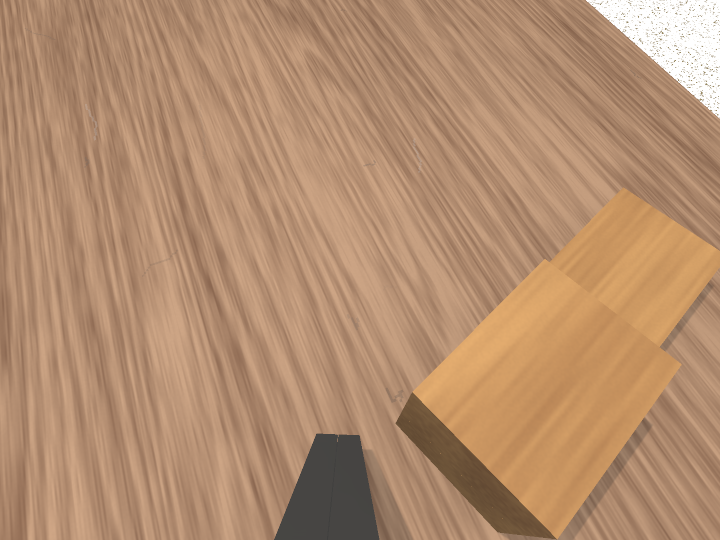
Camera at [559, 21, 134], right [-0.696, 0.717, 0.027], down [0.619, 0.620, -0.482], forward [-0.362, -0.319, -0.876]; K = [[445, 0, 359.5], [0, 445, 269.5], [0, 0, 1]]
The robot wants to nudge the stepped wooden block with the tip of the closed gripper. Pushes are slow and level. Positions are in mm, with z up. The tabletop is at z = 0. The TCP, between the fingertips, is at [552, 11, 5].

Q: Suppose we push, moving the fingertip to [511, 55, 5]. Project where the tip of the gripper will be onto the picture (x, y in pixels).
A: [561, 468]

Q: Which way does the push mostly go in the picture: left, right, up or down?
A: right

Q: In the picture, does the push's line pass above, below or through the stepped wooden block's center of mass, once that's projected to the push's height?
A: Below it

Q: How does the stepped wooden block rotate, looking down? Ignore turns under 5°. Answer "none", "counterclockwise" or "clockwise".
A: counterclockwise
